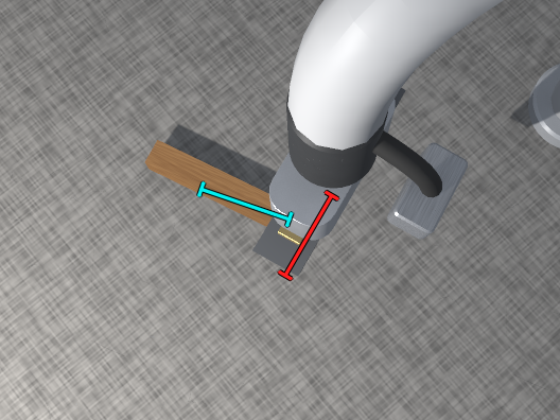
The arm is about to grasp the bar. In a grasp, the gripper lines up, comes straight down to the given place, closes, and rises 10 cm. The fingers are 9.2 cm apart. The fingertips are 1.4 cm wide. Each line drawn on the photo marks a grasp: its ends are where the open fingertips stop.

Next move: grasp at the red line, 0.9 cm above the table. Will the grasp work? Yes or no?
No
